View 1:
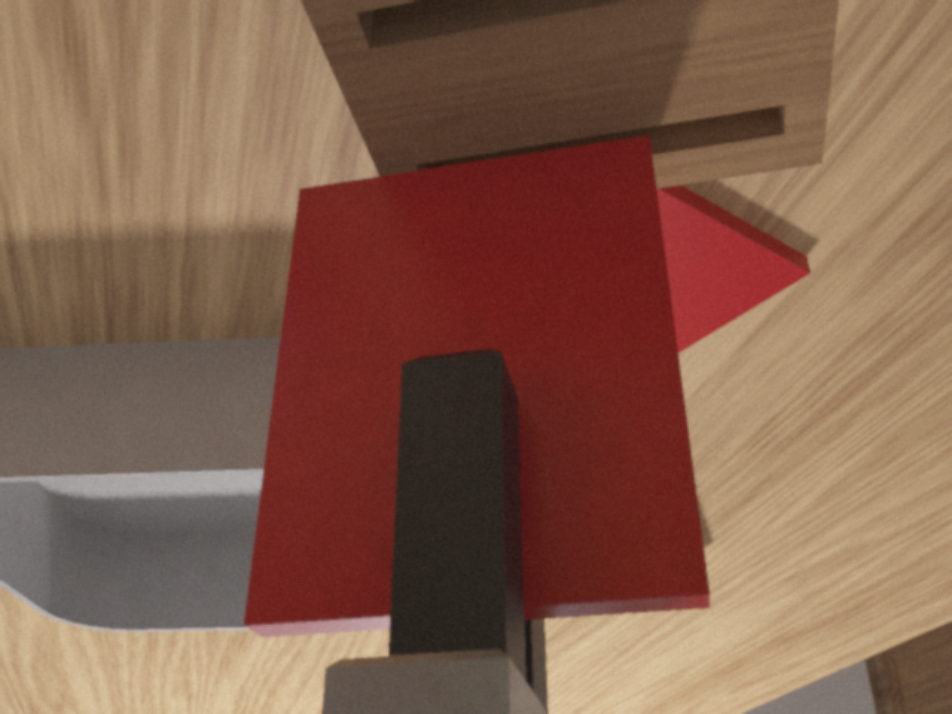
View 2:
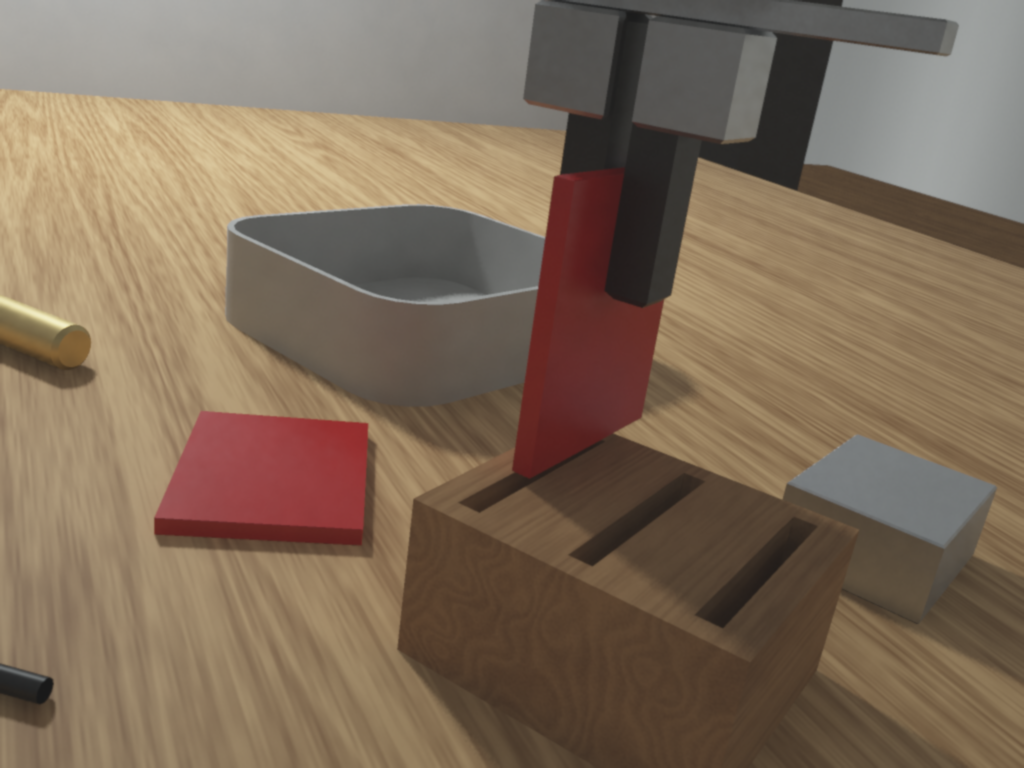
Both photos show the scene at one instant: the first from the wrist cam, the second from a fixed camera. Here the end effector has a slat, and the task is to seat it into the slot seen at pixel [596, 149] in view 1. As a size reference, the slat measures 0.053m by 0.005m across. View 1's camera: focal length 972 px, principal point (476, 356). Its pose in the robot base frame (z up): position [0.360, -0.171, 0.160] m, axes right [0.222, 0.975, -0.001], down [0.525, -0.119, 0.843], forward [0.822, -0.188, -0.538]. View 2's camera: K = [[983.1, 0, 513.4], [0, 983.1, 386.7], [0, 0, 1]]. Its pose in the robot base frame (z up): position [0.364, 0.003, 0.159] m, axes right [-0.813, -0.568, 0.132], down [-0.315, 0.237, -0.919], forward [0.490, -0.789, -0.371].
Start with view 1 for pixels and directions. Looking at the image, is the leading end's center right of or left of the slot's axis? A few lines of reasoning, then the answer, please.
Leading end at (472, 173), slot at (596, 149)
Gap along the axis ≈ 1.3 mm
Pushed straight in, it lands at (472, 167)
Its miss has a component of 124.6 px left
Scale that way ≈ 6.72 px/mm
Offset = 124.6 / 6.72 = 18.5 mm
Answer: left
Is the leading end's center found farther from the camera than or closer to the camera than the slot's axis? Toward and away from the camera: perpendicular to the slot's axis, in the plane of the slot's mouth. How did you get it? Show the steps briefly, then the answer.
View 1: leading end at (472, 173), slot at (596, 149)
View 2: leading end at (581, 442), slot at (538, 469)
Let g be the gap along the axis, d the offset away from view 1's camera, and s the offset to the right in view 1
s ≈ -18.6 mm
In view 1 it looks 1.3 mm out along the axis: 0.72 g + 0.69 d + 0.06 s = 1.3
In view 2 it looks 9.6 mm across the axis (right is positive): -0.79 d - 0.61 s = 9.6
Solving: g = 1.2 mm, d = 2.2 mm
Answer: farther
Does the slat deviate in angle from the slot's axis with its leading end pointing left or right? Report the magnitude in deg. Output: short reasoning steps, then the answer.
Leading end at (472, 173)
30 mm back along its center line: (472, 340)
If it were straight, that would be at (471, 339)
The difference has a component of 0.1 px right
At about 7.47 px/mm, that's 0.1 / 7.47 = 0.0 mm
Its rear end leans asin(0.0 / 30) = 0° that way
Answer: 0°
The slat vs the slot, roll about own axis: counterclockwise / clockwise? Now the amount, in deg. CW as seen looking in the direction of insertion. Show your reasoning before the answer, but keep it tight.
Across its leading end, its midline runs from (305, 198) to (650, 146)
Matched to the slot, that would run from (306, 199) to (650, 145)
So it's rolled about 1° clockwise
Answer: 1° clockwise
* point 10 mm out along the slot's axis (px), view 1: (601, 201)
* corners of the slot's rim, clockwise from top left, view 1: (415, 164), (785, 104), (784, 134), (425, 190)
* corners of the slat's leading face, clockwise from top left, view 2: (511, 471), (625, 412), (641, 418), (529, 479)
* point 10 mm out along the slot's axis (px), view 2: (544, 430)
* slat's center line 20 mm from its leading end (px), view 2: (594, 367)
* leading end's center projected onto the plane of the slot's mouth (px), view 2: (580, 447)
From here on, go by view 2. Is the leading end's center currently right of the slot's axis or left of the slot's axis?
right
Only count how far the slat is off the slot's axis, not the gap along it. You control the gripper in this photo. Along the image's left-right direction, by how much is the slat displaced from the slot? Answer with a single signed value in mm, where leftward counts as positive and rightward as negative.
-9.3 mm
